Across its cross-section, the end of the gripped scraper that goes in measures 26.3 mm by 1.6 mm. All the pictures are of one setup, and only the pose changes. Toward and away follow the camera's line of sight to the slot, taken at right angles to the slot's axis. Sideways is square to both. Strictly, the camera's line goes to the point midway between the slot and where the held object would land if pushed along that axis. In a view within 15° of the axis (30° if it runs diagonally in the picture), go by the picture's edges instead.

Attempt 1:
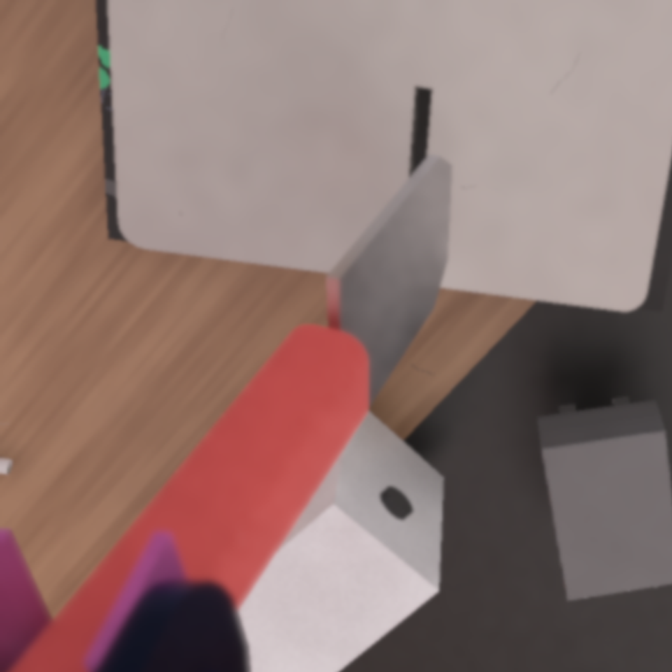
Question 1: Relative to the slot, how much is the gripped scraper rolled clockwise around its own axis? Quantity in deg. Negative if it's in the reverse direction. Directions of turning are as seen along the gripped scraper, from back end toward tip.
-1
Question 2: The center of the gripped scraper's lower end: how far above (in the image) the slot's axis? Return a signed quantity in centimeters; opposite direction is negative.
-0.45
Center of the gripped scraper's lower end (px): [447, 213]
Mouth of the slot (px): [417, 173]
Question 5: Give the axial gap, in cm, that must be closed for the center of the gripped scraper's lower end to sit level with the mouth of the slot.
Unclear when looking along the axis: roughly 0.00 to 2.10 cm. A side view would settle it.

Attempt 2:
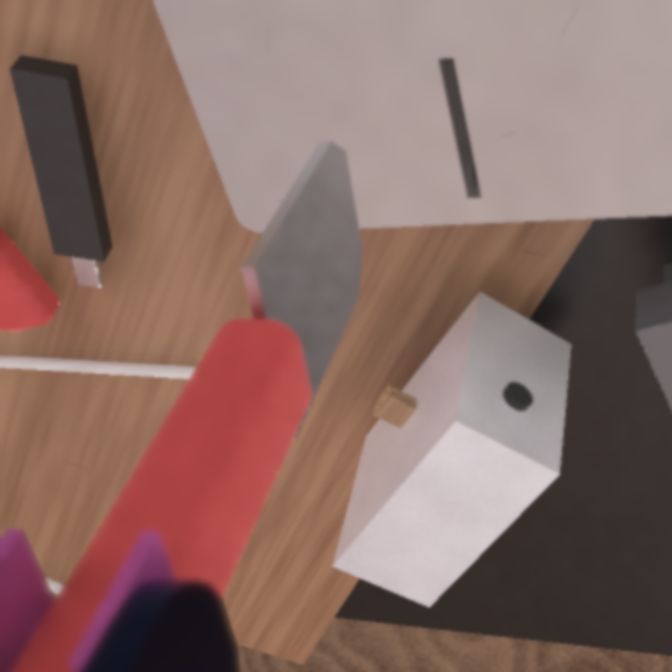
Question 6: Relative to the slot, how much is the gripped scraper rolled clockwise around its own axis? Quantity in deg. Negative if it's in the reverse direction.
4
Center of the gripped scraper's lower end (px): [352, 201]
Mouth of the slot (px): [461, 131]
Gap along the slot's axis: 2.87 cm

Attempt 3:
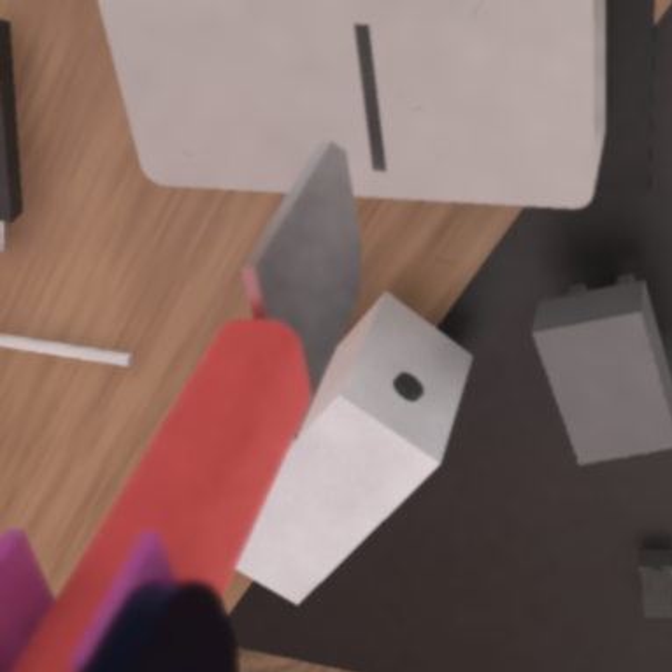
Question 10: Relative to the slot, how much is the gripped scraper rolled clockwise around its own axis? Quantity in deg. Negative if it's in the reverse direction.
-1
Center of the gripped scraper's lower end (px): [352, 201]
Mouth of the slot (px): [370, 100]
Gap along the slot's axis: 3.98 cm

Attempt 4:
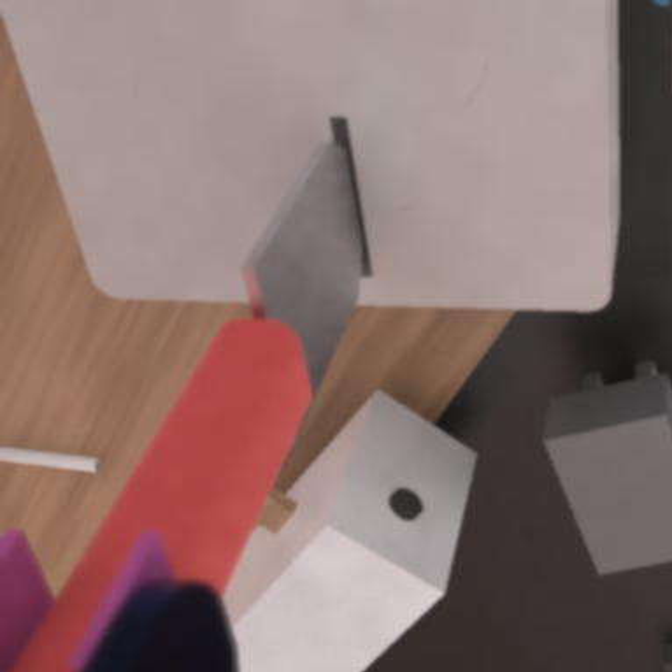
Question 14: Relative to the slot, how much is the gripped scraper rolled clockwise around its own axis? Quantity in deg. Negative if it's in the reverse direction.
0
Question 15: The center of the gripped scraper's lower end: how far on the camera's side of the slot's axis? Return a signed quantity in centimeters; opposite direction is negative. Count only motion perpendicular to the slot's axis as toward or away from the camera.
0.00
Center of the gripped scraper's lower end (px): [352, 201]
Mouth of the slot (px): [352, 200]
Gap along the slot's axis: 0.01 cm
